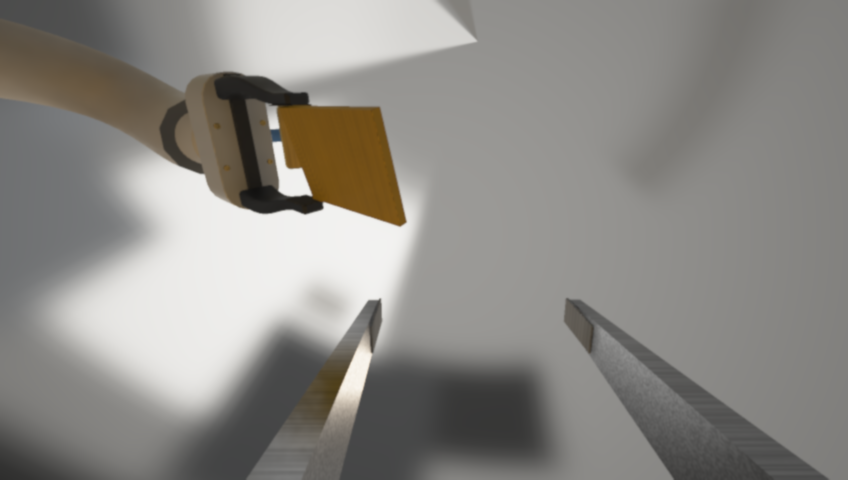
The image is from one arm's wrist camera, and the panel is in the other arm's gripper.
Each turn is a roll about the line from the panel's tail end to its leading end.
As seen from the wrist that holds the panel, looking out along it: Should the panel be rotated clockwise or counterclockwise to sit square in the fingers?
Counterclockwise
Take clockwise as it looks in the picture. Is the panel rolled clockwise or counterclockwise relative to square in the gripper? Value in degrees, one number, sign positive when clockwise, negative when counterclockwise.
-13
